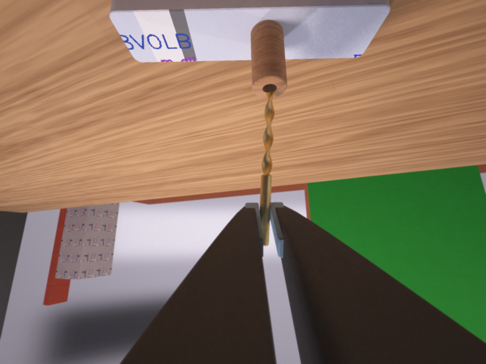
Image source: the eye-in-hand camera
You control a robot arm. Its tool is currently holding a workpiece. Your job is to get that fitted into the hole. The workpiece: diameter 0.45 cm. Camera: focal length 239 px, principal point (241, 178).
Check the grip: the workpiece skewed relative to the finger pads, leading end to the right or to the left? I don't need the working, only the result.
right
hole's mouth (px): (269, 88)
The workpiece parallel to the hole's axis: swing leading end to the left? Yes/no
yes
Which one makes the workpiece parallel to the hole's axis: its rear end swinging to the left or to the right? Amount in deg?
right, 5.4°
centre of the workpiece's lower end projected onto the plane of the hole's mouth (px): (270, 90)
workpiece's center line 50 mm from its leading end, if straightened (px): (276, 208)
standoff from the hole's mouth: 1 mm
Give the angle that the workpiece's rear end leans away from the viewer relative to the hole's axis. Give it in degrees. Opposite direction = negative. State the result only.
9.3
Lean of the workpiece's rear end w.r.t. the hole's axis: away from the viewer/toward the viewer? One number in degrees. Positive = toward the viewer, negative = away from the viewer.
-9.3
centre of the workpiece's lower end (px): (270, 92)
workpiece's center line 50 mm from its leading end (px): (264, 209)
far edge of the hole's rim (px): (269, 92)
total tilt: 10.8°
